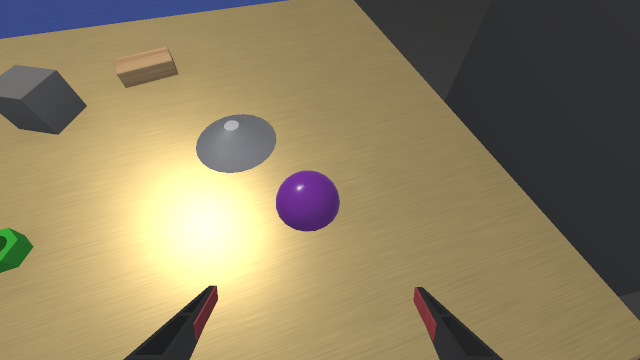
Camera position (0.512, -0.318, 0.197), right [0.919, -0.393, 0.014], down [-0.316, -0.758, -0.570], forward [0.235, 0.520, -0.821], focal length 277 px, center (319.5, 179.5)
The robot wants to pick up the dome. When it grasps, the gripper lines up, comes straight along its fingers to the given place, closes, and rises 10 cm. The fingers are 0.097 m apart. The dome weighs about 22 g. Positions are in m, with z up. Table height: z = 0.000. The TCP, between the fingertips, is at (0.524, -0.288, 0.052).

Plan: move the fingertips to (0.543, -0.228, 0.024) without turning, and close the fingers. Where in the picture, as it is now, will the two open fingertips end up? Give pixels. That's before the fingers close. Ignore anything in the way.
(239, 208) and (376, 209)

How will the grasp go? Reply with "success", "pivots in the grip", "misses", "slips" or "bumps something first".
misses
